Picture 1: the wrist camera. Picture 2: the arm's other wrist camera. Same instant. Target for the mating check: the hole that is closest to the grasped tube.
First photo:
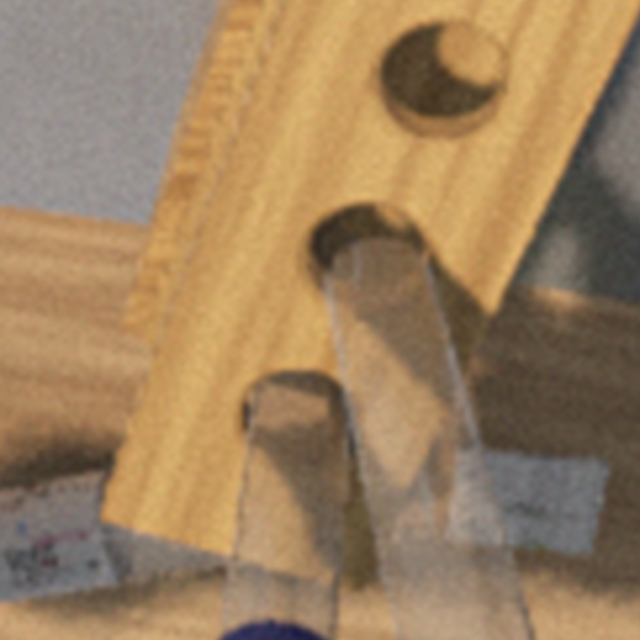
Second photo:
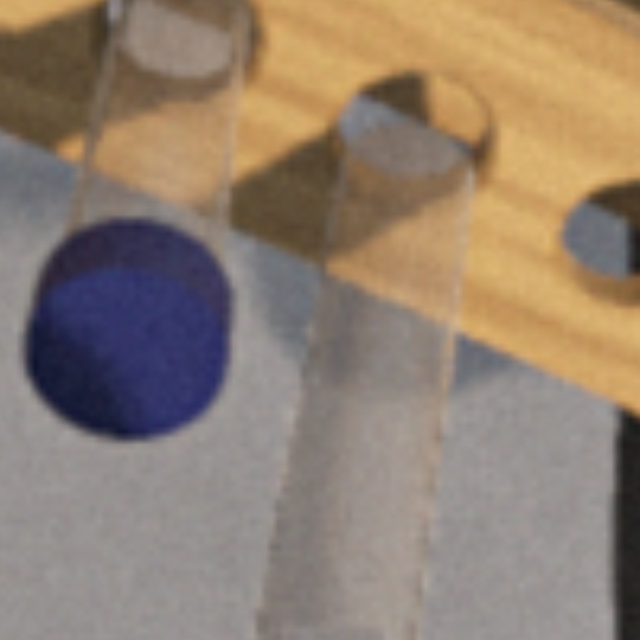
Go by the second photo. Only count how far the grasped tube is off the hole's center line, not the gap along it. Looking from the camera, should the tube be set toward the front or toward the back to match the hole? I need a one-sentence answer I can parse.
It should be set toward the front.
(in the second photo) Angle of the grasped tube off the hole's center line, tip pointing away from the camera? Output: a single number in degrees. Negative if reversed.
-9
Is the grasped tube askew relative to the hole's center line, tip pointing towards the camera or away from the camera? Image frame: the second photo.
towards
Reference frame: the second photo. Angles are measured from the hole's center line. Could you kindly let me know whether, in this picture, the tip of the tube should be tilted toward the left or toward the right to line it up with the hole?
The tip should be tilted toward the left.
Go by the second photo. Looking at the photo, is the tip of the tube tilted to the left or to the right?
To the right.
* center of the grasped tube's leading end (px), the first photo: [376, 278]
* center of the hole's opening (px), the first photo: [366, 262]
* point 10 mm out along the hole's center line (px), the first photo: [363, 305]
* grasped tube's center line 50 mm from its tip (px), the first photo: [449, 570]
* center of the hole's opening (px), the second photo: [413, 144]
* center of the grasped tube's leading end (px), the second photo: [407, 170]
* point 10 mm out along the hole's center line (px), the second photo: [414, 195]
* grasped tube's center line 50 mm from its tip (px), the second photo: [347, 557]
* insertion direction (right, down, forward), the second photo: [0.02, -0.71, 0.71]
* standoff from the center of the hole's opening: 3.1 mm
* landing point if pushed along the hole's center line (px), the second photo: [406, 155]
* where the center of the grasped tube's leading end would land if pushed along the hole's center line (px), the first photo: [377, 265]
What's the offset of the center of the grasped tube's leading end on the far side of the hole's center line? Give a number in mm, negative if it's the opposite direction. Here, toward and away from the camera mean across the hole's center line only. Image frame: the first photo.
0.3
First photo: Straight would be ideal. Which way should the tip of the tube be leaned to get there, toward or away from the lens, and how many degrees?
Away from the lens, 4°
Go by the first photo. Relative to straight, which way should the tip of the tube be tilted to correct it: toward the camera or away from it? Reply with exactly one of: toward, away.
away
